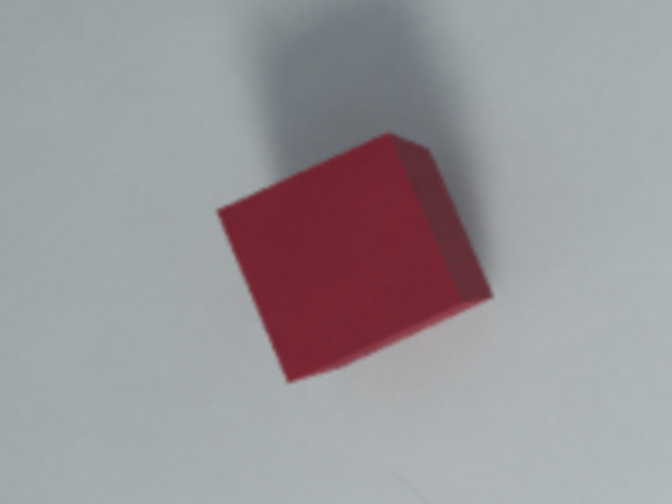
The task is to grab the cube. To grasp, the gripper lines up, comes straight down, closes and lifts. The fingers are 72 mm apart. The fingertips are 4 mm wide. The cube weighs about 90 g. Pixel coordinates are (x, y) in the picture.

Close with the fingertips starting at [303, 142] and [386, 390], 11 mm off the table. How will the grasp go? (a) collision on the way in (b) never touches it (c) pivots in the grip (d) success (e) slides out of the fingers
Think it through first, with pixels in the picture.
Way in: clear.
The fingers overlap it by 35 mm from their tips.
Width at the pads: 46 mm
Once gripped, the pads press on it head-on.
Weight: about 90 g
Center of mass: [364, 256], 9 mm horizontally from the middle of where it's gripped
The pads can hold that.
Answer: d
